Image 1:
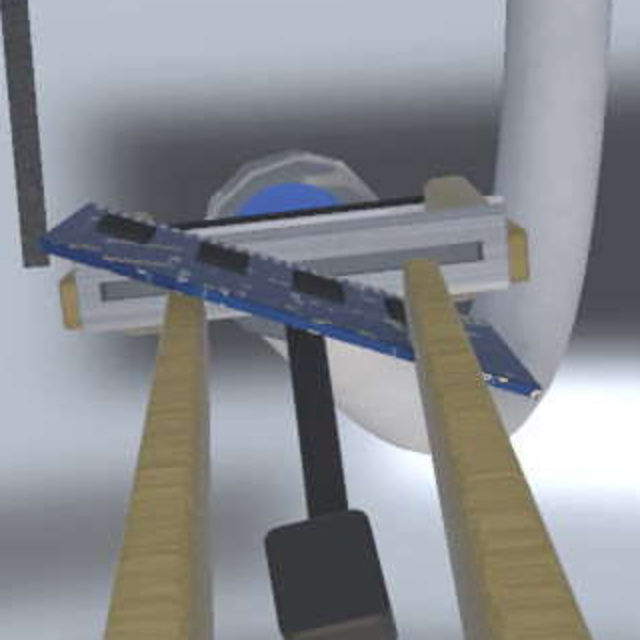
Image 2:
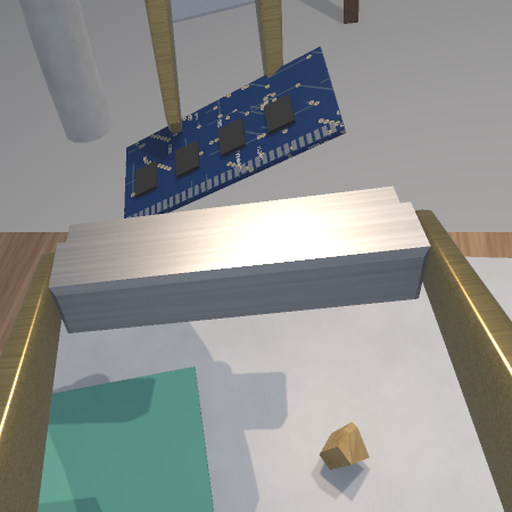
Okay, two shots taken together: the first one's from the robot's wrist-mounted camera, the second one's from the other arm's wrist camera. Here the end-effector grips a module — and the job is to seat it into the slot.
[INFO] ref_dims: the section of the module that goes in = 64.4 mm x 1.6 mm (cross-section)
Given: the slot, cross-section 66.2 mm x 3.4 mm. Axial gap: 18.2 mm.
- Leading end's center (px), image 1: (288, 267)
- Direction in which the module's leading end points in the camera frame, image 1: [0.06, -0.30, 0.95]
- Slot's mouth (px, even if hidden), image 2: (228, 225)
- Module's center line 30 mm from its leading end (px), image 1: (290, 310)
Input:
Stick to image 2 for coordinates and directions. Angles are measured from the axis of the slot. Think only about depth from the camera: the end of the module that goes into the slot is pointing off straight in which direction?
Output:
Away from the camera
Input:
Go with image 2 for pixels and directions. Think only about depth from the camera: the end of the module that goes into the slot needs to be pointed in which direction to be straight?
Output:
Toward the camera
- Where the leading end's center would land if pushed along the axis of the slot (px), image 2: (230, 230)
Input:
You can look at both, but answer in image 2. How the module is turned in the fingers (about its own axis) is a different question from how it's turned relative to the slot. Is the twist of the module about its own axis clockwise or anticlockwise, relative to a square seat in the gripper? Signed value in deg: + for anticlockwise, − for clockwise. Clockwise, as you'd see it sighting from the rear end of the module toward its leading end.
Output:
-23
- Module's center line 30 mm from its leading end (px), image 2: (218, 113)
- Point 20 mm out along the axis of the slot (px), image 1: (287, 278)
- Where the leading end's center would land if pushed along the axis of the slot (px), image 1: (289, 262)
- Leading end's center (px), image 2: (225, 185)
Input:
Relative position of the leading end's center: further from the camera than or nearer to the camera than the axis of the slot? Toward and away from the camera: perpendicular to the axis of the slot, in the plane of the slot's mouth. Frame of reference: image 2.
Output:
Further
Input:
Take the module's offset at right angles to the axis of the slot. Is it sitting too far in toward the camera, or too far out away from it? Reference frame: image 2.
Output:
Too far out away from it
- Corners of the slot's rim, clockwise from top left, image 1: (98, 282), (482, 240), (483, 260), (101, 301)
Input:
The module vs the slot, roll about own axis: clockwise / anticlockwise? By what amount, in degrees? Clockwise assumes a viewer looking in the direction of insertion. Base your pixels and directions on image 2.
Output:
Clockwise, 23°
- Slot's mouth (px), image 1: (288, 271)
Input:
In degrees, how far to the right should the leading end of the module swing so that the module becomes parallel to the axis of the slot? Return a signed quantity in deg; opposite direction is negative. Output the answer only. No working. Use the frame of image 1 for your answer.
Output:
1
